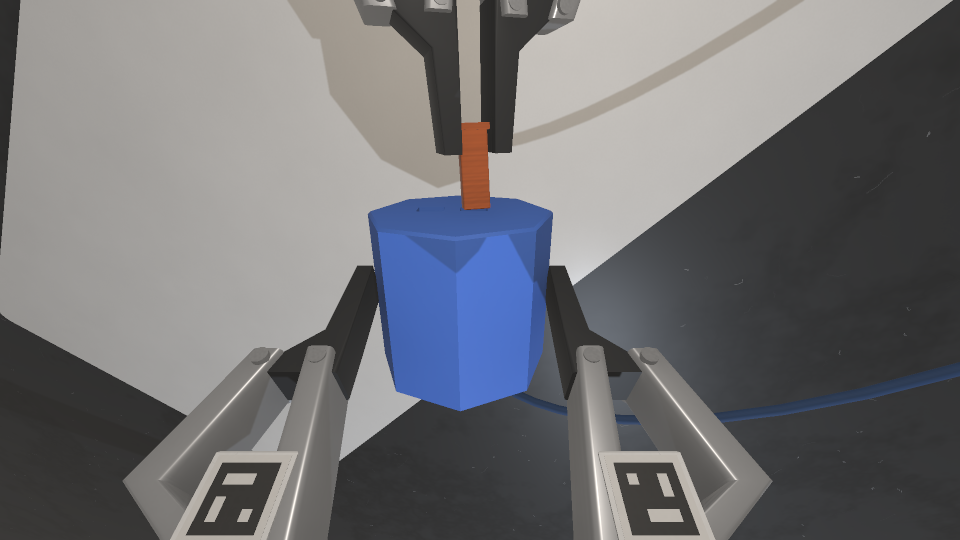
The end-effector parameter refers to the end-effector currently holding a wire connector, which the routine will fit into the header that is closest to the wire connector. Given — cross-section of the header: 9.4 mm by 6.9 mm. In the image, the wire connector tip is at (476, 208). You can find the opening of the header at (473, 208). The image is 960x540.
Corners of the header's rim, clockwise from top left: (460, 206), (487, 206), (487, 211), (459, 211)
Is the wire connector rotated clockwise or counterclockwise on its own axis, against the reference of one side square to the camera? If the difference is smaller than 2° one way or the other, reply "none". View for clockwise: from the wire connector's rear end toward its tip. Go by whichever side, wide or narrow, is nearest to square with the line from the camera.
Counterclockwise
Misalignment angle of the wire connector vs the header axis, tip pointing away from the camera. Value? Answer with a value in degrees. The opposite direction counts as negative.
-5
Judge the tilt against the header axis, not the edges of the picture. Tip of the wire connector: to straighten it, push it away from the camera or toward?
Away
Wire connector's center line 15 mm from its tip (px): (473, 162)
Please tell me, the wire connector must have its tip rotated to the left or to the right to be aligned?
To the left.
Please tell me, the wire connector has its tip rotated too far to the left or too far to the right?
Too far to the right.
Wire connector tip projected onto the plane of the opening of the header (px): (476, 209)
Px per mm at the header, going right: 2.9
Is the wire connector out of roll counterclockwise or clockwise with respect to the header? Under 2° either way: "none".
Counterclockwise
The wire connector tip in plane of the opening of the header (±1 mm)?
Yes
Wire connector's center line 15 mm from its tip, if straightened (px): (475, 162)
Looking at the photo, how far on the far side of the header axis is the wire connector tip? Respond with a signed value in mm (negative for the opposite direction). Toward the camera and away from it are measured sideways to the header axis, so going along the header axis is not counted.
-1.5
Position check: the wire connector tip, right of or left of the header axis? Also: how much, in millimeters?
0.8 mm right
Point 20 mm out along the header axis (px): (473, 147)
